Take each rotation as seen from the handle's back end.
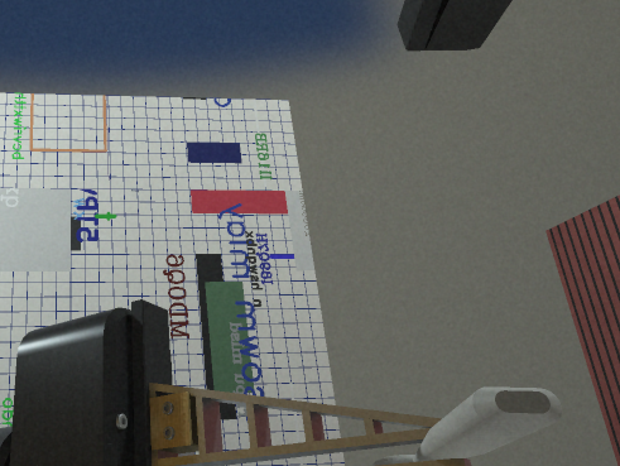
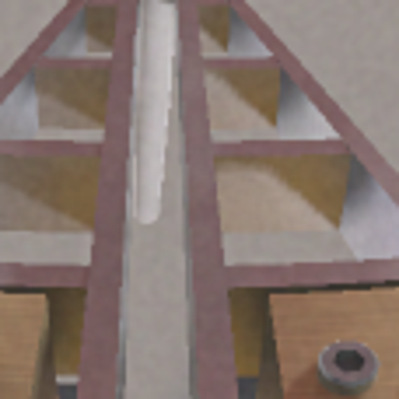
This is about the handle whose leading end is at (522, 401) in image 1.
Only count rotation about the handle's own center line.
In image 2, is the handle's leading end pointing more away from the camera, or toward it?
Away
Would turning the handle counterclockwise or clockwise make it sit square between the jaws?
Clockwise
